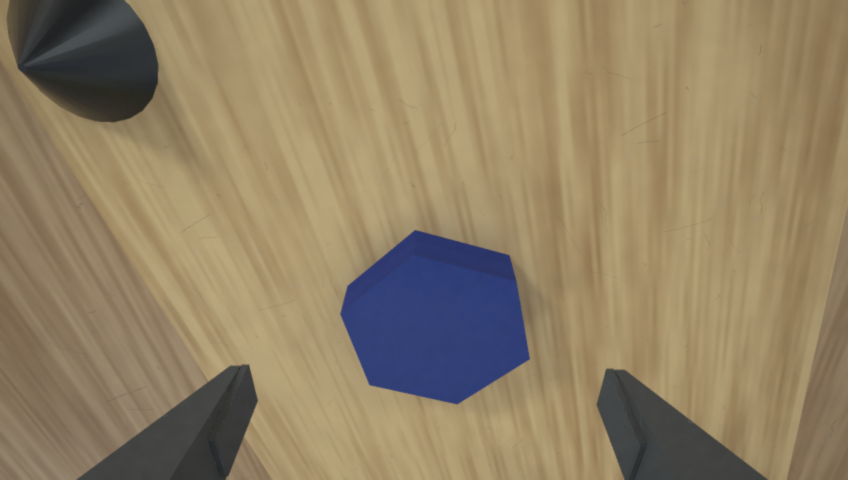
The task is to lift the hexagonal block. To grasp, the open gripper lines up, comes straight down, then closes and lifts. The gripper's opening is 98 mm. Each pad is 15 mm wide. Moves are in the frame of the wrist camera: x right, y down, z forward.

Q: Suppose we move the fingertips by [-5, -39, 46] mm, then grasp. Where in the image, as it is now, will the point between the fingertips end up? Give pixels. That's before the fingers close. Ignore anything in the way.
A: [411, 246]

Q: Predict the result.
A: It slips out as the fingers close.
